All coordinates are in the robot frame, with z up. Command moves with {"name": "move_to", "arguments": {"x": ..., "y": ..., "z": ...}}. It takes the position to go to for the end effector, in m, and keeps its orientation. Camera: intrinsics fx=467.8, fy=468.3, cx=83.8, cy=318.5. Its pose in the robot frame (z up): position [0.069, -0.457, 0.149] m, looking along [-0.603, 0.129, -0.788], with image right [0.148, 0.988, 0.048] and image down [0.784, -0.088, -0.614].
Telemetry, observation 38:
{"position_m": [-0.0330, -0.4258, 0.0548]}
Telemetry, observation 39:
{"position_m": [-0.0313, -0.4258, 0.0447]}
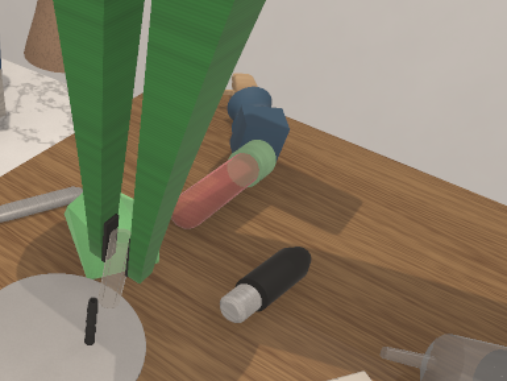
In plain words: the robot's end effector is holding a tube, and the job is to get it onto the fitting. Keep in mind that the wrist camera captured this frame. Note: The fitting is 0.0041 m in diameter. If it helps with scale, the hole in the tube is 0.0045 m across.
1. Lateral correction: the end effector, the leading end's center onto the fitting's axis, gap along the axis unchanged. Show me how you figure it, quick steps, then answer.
Now at [-0.0313, -0.4258, 0.0447]
Move by [-0.0007, -0.0052, 0.0000]
x: -0.0313 - 0.0007 = -0.0320
y: -0.4258 - 0.0052 = -0.4310
z: 0.0447 + 0.0000 = 0.0447
Answer: {"name": "move_to", "arguments": {"x": -0.0320, "y": -0.4310, "z": 0.0447}}
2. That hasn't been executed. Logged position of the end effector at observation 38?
[-0.0330, -0.4258, 0.0548]
